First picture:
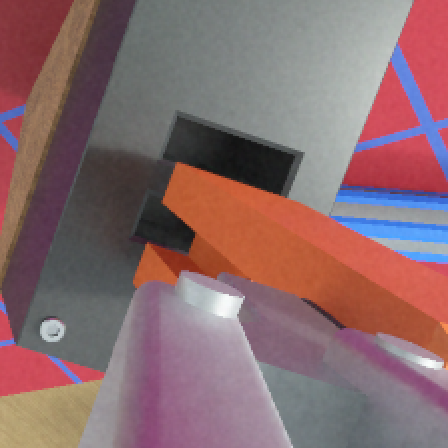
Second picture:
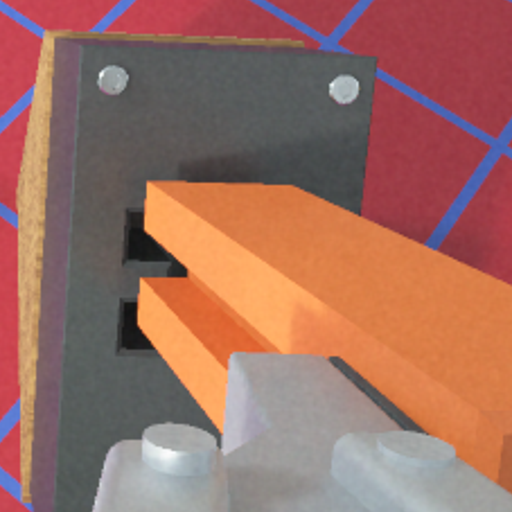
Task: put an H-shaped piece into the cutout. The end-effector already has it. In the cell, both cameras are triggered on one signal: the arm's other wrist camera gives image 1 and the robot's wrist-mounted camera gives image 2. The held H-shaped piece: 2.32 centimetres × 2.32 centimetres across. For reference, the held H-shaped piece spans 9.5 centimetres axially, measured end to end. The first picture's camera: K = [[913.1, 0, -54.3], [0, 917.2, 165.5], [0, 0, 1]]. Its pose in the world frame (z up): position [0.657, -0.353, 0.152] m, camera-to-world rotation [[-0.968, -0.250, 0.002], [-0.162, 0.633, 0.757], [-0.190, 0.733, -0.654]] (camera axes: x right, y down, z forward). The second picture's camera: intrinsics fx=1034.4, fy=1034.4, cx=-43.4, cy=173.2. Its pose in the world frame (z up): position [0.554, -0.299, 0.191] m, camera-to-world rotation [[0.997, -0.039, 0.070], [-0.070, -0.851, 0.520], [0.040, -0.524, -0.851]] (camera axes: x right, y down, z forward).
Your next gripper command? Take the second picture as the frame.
Swing the H-shaped piece's back end 3° left, pivoting on its tip. Move the H-shaped piece 7 mm toward the bottom of the picture. Then push it straight in.
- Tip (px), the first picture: (213, 241)
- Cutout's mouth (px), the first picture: (216, 196)
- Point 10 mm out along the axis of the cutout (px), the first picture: (233, 206)
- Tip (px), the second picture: (211, 253)
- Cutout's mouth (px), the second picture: (197, 285)
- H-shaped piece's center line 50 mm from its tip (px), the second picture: (348, 359)
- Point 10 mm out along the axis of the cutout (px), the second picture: (212, 302)
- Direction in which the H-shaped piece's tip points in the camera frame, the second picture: [-0.07, -0.16, 0.98]
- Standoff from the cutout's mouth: 7 mm
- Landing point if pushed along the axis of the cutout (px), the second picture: (200, 243)
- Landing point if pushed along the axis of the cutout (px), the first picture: (202, 232)
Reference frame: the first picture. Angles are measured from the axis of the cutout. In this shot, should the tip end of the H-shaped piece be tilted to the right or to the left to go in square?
It should be tilted to the left.
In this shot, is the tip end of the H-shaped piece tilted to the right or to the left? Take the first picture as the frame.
It's tilted to the right.
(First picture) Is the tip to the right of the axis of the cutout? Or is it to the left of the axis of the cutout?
Left
